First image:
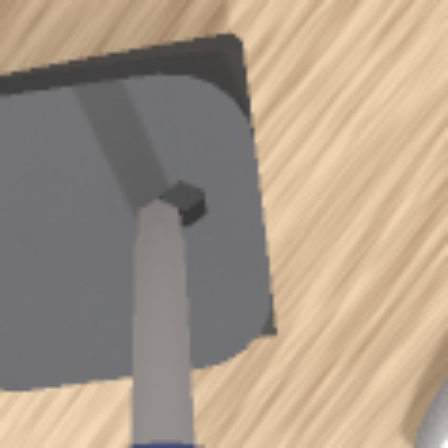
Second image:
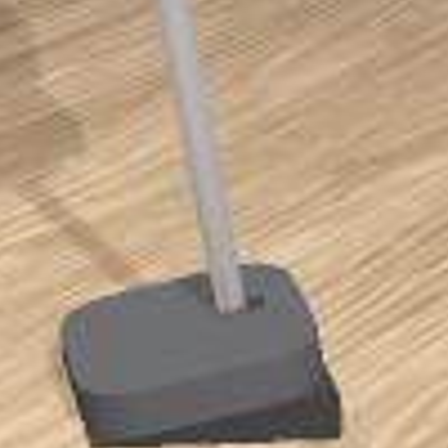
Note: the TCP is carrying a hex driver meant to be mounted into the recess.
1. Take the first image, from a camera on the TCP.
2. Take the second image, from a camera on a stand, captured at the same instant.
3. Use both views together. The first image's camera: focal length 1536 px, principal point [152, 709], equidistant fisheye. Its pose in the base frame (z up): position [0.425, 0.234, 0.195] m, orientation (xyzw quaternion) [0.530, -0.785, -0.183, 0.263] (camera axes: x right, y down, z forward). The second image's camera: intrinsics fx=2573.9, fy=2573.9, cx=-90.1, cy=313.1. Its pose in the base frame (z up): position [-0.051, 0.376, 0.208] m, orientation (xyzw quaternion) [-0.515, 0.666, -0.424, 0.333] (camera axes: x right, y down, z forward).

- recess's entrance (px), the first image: [183, 204]
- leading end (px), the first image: [159, 219]
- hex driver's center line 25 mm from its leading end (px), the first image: [160, 288]
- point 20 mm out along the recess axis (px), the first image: [186, 257]
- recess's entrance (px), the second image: [247, 303]
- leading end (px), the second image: [231, 306]
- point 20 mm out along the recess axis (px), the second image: [229, 207]
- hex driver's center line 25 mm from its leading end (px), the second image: [207, 185]
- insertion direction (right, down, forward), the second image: [0.22, 0.88, 0.42]
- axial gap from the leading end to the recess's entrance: 1.0 mm
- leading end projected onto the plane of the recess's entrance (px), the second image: [232, 310]
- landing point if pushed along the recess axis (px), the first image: [159, 216]
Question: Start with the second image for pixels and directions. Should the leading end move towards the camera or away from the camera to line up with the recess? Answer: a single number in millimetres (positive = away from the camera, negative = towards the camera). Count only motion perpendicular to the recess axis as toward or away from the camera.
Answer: 1.6
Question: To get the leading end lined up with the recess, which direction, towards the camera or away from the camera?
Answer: away
